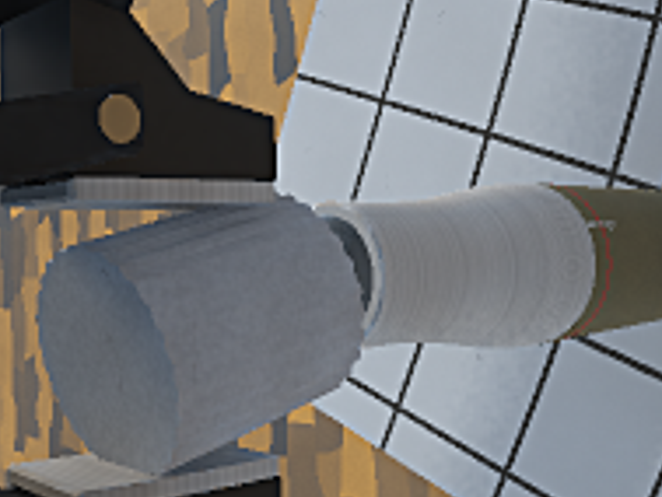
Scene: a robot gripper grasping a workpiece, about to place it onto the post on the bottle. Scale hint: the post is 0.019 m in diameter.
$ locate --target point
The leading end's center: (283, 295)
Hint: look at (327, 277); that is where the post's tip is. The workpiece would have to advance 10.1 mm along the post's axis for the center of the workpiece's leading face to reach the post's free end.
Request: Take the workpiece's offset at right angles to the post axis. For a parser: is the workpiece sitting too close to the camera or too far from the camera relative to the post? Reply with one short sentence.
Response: It is too close to the camera.
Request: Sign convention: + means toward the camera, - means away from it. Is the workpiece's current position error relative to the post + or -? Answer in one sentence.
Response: The error is +.
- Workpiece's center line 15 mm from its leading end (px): (185, 334)
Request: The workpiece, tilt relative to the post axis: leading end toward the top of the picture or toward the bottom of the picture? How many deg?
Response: Up, 13.1 deg
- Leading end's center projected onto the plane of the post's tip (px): (343, 291)
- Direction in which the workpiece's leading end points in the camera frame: [0.80, -0.22, 0.55]
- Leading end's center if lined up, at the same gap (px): (267, 280)
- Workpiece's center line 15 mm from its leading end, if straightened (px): (181, 302)
